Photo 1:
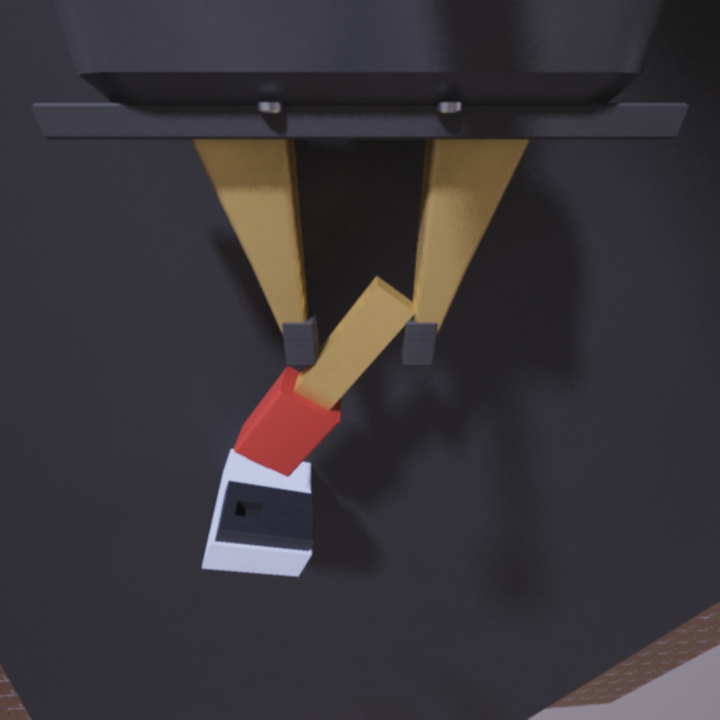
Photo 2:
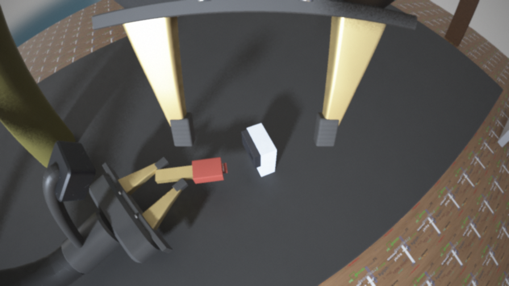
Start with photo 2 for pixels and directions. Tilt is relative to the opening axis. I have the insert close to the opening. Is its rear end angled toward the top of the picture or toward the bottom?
Top
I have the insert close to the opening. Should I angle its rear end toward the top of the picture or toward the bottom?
Bottom
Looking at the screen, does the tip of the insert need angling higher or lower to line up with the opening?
Higher
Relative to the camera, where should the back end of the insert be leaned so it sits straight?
Toward the camera
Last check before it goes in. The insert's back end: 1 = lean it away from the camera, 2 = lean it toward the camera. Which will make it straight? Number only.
2
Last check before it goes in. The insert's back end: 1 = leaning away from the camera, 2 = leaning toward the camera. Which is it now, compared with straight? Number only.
1
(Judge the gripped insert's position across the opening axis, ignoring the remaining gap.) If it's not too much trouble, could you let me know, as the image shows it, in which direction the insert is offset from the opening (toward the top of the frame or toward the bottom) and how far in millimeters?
Toward the bottom of the frame, 3.8 mm
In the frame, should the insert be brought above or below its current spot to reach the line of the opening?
Above
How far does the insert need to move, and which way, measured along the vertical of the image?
3.8 mm toward the top
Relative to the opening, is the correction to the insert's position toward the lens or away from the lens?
Away from the lens
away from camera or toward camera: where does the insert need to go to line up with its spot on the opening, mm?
away from camera, 1.3 mm
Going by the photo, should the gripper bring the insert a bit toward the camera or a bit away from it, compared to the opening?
A bit away from the camera, 1.3 mm.
